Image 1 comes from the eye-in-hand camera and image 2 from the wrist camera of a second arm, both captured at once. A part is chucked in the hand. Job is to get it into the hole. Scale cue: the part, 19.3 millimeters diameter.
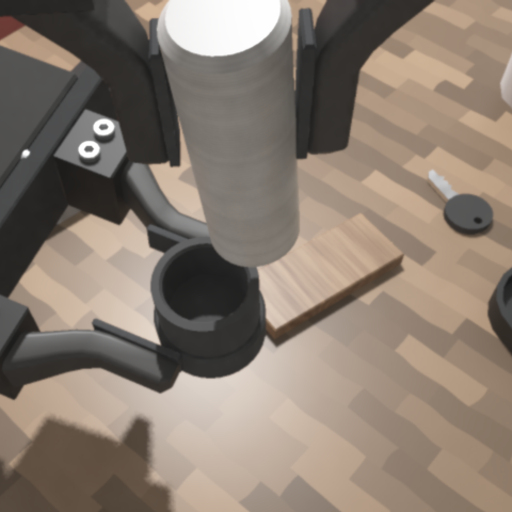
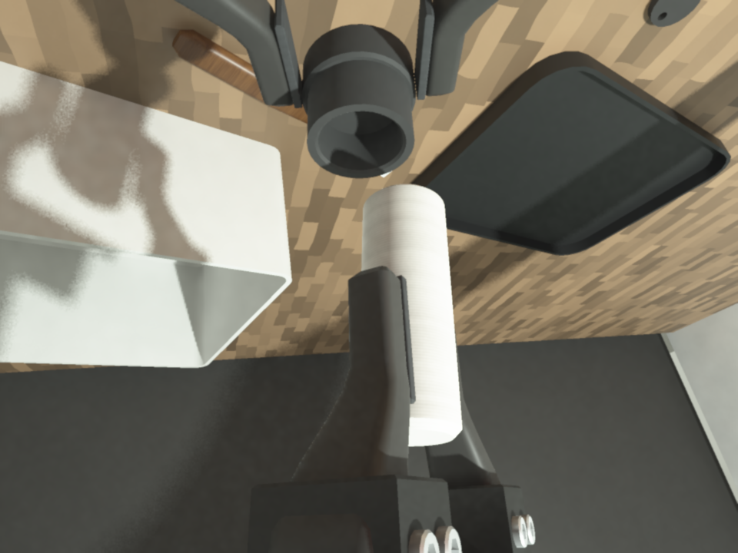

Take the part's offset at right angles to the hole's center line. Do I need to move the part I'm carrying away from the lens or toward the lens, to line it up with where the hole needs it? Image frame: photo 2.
I need to move it toward the lens.

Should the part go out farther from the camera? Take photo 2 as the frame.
No

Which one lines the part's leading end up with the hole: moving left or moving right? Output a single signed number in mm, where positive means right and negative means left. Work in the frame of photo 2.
-9

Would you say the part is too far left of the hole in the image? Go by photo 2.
No

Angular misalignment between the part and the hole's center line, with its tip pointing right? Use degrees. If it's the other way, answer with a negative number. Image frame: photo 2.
2.7

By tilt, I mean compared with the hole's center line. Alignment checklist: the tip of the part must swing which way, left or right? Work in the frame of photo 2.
left

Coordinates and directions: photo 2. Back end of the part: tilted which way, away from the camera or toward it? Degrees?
Toward the camera, 3.4°

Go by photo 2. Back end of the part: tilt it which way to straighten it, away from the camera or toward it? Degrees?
Away from the camera, 3.4°
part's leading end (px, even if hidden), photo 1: (255,231)
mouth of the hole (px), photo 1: (204,282)
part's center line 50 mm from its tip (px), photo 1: (225,33)
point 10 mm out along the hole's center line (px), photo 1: (200,257)
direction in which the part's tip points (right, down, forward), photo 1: [0.11, 0.36, 0.93]
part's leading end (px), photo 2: (403,205)
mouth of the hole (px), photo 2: (360,145)
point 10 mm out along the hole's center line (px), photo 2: (362,179)
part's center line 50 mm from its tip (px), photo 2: (409,418)
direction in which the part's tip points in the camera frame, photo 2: [0.01, -0.87, 0.49]
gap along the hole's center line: 12 mm
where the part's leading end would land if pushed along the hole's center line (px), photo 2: (400,167)
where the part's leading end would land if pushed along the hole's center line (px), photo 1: (255,262)

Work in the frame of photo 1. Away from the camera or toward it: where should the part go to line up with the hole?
Toward it
